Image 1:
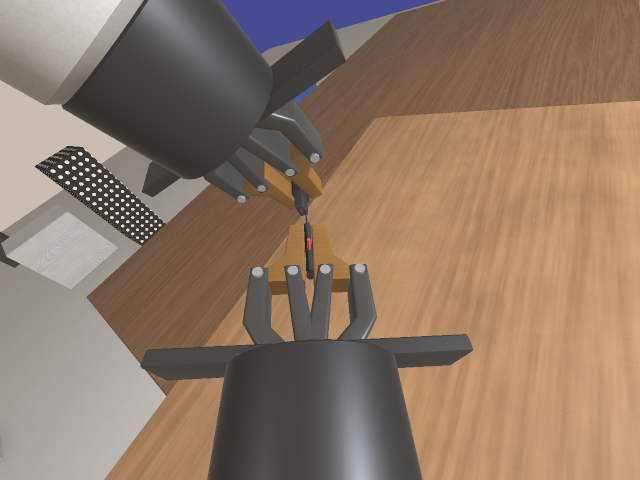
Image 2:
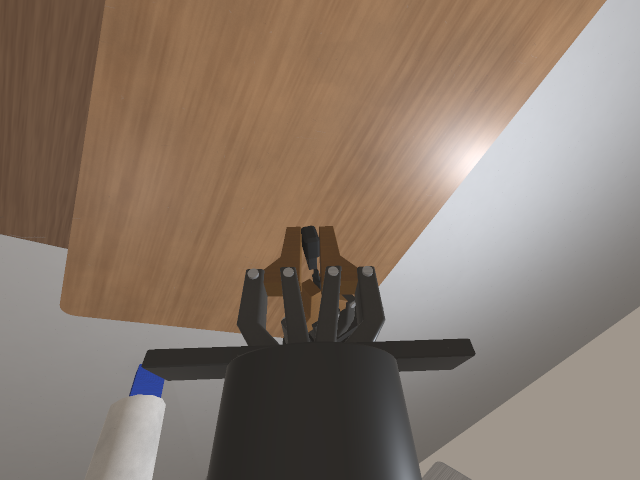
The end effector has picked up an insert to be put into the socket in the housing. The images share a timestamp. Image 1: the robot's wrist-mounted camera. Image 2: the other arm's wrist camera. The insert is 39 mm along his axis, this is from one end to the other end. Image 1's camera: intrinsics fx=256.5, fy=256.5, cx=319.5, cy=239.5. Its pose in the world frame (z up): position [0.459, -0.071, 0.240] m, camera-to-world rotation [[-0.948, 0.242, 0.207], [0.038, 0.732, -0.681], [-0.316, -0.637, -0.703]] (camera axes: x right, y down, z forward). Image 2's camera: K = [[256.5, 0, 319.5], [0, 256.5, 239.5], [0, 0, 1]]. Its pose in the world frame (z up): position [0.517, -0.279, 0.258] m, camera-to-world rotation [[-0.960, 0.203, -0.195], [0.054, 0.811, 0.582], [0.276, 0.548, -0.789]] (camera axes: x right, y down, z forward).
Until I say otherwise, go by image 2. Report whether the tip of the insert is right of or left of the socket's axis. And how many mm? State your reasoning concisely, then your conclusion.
Tip at (315, 268), socket at (311, 263)
Gap along the axis ≈ 5.1 mm
Pushed straight in, it lands at (315, 262)
Its miss has a component of 4.2 px right
Scale that way ≈ 1.77 px/mm
Offset = 4.2 / 1.77 = 2.4 mm
Final answer: Right, 2.4 mm
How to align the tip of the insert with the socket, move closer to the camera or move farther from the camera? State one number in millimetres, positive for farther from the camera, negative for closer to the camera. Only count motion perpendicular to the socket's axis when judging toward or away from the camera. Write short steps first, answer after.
Image 2: tip at (315, 268), socket at (311, 263)
Image 1: tip at (306, 216), socket at (301, 210)
Let g be the gap along the axis, d the offset away from image 2's camera, and s the offset to the right in image 2
s ≈ 2.4 mm
In image 2 it looks 2.7 mm out along the axis: 0.66 g - 0.75 d + 0.01 s = 2.7
In image 1 it looks 3.4 mm out along the axis: 0.75 g + 0.56 d - 0.36 s = 3.4
Solving: g = 5.0 mm, d = 0.9 mm
Final answer: -0.9
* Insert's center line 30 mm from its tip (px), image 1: (309, 259)
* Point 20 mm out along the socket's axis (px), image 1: (303, 239)
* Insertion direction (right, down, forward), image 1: [-0.08, -0.81, 0.57]
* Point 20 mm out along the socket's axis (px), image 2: (312, 285)
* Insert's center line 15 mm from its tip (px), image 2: (317, 285)
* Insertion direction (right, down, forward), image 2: [-0.01, -0.73, -0.69]
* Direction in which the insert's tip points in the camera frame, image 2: [-0.07, -0.77, -0.63]
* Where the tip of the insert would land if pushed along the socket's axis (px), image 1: (305, 210)
